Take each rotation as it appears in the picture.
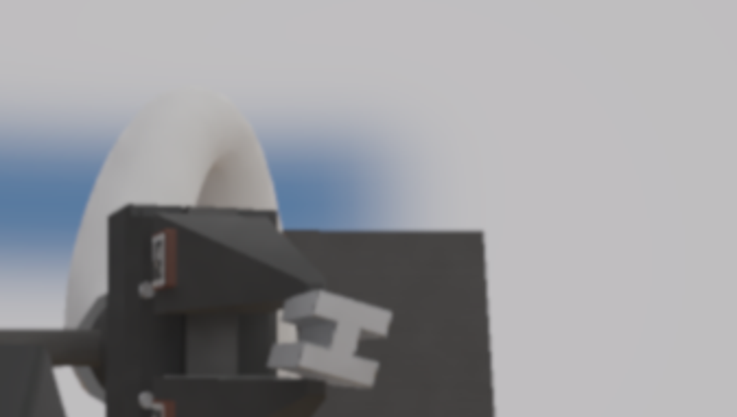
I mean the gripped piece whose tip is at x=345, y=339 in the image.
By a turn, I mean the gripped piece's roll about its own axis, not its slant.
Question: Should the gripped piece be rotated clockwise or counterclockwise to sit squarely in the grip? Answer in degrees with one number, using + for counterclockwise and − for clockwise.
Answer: 16.2
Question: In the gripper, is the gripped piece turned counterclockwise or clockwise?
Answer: clockwise
